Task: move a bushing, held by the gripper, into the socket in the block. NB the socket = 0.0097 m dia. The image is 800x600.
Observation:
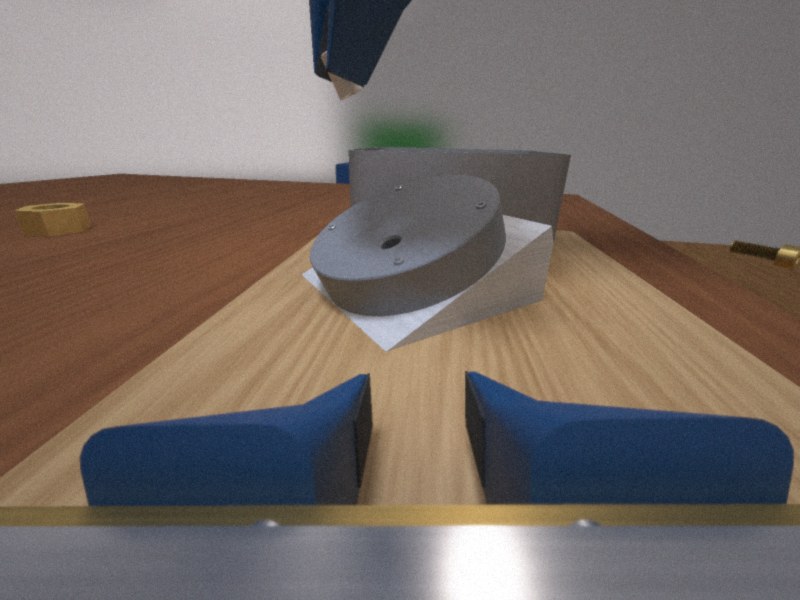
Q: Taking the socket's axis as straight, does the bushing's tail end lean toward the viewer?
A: no

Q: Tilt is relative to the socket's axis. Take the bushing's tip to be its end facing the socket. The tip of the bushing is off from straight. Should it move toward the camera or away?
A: away

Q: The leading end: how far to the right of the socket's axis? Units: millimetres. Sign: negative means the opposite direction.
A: 6.6

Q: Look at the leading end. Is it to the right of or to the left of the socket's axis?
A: right

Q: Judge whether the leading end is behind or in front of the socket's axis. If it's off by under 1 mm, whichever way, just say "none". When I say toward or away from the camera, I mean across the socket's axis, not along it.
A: behind

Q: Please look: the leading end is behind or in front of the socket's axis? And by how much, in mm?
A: behind, 5.0 mm

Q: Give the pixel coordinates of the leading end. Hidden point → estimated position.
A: (350, 94)

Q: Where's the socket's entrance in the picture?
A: (389, 242)

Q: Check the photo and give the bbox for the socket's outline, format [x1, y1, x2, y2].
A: [380, 236, 399, 247]

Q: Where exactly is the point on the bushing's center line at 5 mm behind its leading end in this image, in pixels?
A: (344, 80)

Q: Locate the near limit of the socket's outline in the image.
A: (391, 246)

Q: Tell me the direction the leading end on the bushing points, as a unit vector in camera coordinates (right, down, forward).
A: [0.41, 0.83, 0.38]

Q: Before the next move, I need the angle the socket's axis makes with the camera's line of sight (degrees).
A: 64 deg

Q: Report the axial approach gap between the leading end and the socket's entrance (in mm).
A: 60.9 mm

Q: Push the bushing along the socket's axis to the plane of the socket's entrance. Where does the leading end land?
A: (401, 232)

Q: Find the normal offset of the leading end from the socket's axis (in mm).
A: 8.3 mm
